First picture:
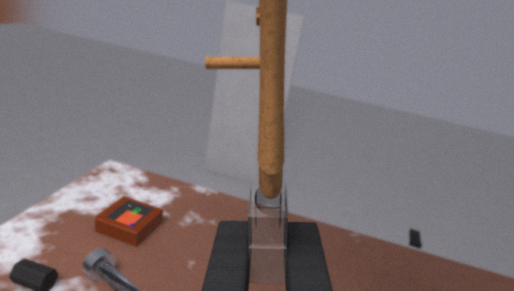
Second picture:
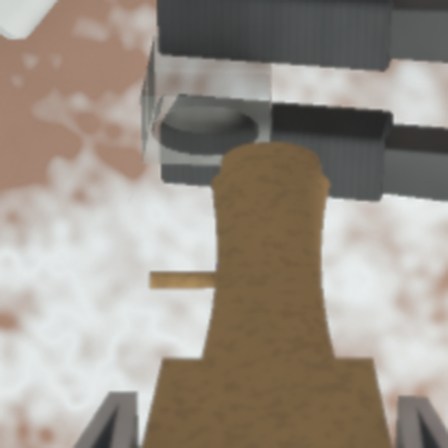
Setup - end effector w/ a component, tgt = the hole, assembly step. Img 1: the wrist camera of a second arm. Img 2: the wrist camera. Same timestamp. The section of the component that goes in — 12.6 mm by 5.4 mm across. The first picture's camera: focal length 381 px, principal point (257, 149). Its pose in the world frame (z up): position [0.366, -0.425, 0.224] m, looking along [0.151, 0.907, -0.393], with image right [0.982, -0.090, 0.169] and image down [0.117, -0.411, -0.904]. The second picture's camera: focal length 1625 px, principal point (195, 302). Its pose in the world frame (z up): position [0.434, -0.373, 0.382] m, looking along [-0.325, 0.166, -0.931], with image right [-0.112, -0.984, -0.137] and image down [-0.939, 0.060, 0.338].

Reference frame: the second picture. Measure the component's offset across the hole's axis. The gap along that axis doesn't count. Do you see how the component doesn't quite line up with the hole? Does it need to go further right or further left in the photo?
It needs to go further left.

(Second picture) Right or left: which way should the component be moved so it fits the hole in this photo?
left

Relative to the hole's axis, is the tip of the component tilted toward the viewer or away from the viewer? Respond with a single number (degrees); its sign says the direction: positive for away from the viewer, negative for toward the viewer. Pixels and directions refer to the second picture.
0.0

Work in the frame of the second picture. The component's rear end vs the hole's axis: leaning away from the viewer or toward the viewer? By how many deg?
0.0°

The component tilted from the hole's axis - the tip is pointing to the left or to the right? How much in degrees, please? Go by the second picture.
Left, 0.7°

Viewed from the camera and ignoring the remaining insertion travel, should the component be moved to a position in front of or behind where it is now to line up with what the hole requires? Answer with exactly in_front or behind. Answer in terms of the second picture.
behind

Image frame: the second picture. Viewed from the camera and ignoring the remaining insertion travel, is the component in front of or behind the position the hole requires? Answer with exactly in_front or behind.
in_front
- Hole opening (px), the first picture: (268, 197)
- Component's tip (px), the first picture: (270, 183)
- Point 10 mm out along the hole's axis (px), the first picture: (268, 164)
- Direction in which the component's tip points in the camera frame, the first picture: [0.00, 0.88, 0.48]
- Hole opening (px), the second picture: (205, 131)
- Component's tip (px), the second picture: (270, 160)
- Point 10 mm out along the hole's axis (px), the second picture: (201, 163)
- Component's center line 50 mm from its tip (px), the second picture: (267, 371)
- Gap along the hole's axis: 9.9 mm
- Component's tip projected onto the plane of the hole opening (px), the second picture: (271, 128)
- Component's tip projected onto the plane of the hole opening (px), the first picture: (269, 218)
